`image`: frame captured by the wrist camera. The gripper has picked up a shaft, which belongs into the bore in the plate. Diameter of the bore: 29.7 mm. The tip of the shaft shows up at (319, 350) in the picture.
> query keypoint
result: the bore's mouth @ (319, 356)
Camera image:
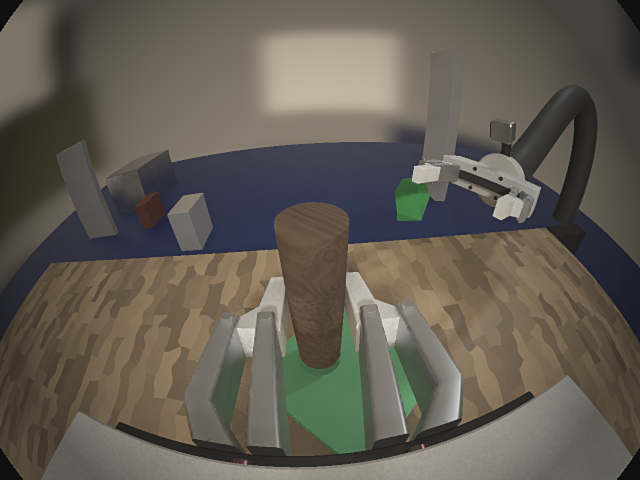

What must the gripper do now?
It's lined up and straight, so push it straight in.

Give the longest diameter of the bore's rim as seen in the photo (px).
43 px

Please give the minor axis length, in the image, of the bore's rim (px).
37 px

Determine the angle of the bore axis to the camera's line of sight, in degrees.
26 degrees

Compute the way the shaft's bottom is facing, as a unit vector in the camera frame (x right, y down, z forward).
[0.03, 0.80, 0.60]

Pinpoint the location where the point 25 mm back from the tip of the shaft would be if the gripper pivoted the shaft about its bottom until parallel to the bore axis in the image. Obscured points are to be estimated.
(318, 331)

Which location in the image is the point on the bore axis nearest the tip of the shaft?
(318, 349)

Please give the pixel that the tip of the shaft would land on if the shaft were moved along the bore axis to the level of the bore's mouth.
(320, 357)

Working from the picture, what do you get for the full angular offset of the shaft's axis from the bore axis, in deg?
0 degrees
